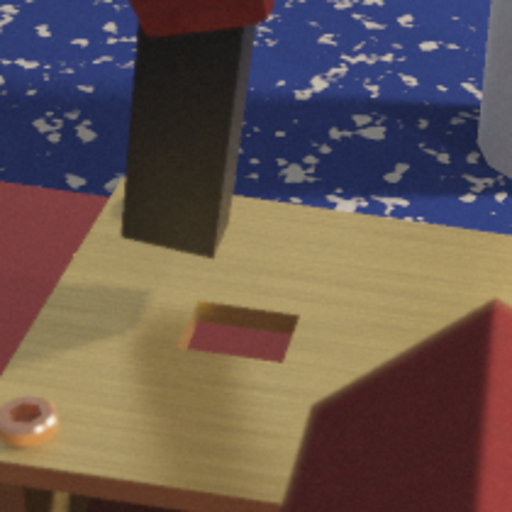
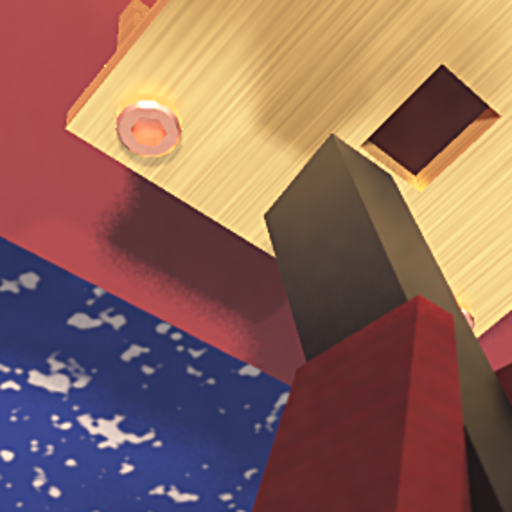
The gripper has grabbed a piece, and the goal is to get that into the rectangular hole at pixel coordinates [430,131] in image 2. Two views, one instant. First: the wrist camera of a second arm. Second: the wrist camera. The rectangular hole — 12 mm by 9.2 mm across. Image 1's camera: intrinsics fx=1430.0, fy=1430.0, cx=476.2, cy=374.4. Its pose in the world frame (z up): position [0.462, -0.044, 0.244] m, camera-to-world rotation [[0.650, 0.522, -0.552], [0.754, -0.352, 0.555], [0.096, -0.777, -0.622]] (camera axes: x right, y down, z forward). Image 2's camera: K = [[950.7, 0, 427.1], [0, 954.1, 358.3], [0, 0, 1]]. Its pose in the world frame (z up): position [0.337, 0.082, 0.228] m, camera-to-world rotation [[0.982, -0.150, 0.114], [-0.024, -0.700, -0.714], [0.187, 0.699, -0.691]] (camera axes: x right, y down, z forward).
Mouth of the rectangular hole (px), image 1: (239, 331)
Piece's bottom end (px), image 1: (175, 229)
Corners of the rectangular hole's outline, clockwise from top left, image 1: (198, 300), (300, 315), (282, 363), (176, 347)
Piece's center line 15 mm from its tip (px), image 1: (188, 116)
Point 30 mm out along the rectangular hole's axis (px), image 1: (237, 93)
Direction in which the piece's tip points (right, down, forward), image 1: [-0.22, 0.75, 0.62]
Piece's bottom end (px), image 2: (327, 195)
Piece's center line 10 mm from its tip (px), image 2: (350, 250)
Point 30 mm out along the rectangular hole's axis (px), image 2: (500, 327)
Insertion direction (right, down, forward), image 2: [-0.19, -0.70, 0.69]
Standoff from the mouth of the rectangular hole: 8 mm
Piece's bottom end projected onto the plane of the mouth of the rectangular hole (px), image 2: (319, 152)
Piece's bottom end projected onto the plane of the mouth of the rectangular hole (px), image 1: (178, 283)
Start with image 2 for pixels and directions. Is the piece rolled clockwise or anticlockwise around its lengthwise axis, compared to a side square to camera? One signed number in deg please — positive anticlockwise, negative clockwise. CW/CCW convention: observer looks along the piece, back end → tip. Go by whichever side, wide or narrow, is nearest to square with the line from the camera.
31
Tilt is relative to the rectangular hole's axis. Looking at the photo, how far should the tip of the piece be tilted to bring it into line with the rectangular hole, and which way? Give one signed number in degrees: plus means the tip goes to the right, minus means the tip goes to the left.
6°
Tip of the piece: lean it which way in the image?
Right
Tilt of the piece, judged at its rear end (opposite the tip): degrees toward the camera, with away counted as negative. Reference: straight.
4°
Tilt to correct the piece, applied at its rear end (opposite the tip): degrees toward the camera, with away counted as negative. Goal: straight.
-4°
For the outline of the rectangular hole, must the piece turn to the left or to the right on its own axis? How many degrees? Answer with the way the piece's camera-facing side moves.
2 deg right
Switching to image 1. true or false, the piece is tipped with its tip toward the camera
false
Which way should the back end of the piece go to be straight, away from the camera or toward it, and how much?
Away from the camera, 2 degrees.
